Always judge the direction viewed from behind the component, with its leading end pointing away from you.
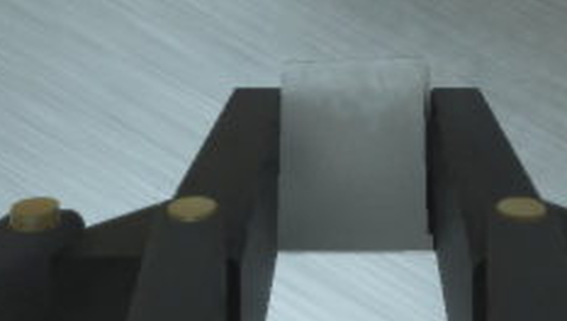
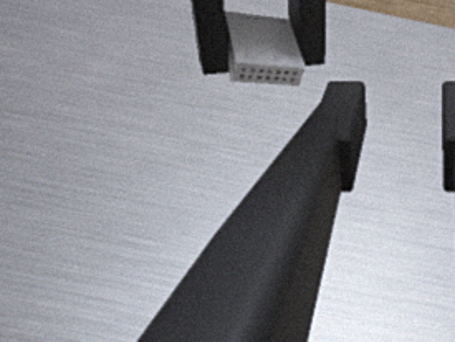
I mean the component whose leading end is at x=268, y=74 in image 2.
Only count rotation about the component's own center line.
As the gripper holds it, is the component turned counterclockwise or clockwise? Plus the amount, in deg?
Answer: counterclockwise, 12 deg
